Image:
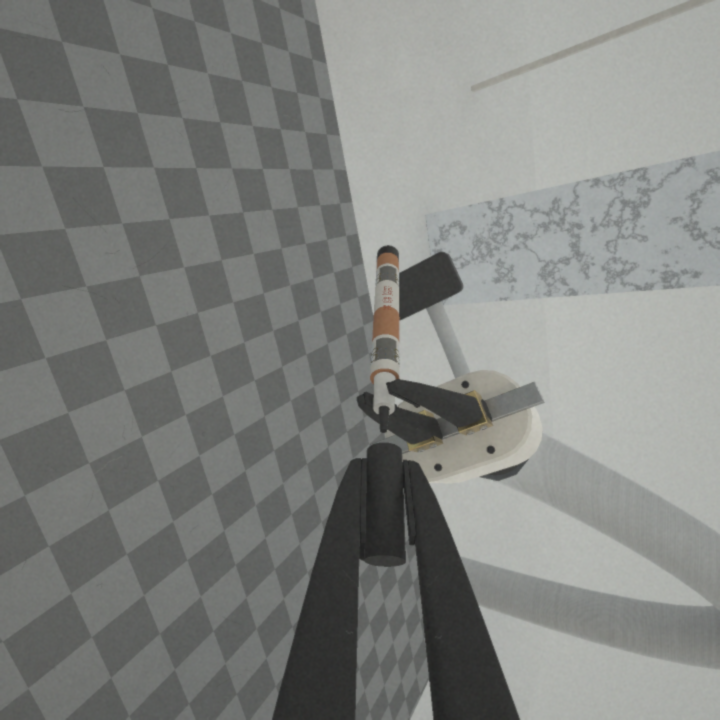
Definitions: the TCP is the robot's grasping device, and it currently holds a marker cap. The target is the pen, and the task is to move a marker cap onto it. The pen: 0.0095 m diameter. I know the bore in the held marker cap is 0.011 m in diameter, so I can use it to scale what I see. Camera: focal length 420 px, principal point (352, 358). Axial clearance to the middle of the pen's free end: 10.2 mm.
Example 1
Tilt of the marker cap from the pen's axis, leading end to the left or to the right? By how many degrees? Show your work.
Leading end at (384, 450)
30 mm back along its center line: (384, 533)
If it were straight, that would be at (382, 530)
The difference has a component of 2.3 px to the right
At about 3.08 px/mm, that's 2.3 / 3.08 = 0.7 mm
Its back end leans asin(0.7 / 30) = 1° that way, so its leading end points to the left
Final answer: 1° left
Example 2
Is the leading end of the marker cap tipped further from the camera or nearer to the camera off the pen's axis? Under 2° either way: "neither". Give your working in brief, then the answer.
If it were straight, the marker cap would be seen about 58° from end-on
It's seen about 63° from end-on
Its back end leans 63 - 58 = 5° further from the camera, so its leading end points nearer to the camera
Final answer: nearer
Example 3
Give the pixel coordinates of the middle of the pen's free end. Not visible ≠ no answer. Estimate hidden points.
(383, 430)
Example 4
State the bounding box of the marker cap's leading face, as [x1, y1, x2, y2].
[366, 442, 402, 458]
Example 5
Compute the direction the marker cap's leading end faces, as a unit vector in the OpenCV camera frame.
[0.04, -0.77, 0.64]
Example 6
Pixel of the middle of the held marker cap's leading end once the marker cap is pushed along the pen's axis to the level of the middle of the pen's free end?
(384, 428)
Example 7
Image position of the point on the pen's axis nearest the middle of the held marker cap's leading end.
(382, 453)
